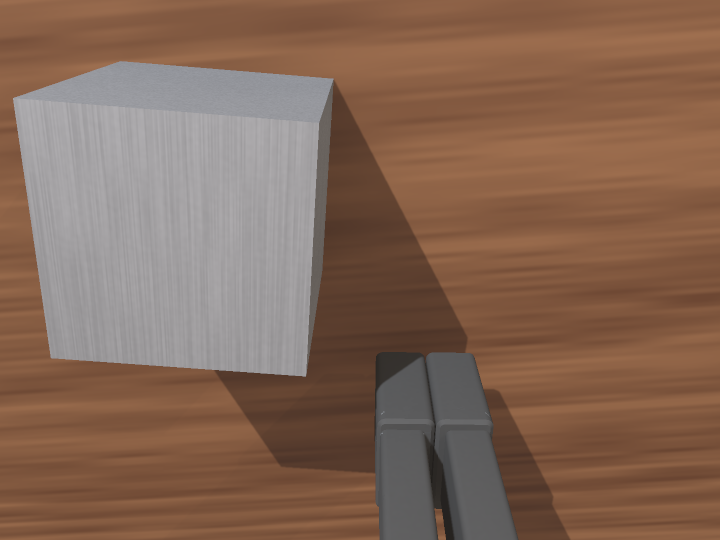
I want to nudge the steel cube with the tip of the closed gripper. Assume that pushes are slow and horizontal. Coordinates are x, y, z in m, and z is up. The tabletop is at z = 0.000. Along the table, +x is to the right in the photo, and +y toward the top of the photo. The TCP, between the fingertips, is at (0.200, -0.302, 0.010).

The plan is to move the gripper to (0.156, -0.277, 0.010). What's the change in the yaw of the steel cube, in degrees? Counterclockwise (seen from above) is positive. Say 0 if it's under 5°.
-36

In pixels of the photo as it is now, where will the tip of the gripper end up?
(146, 258)

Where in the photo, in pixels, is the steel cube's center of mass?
(205, 205)
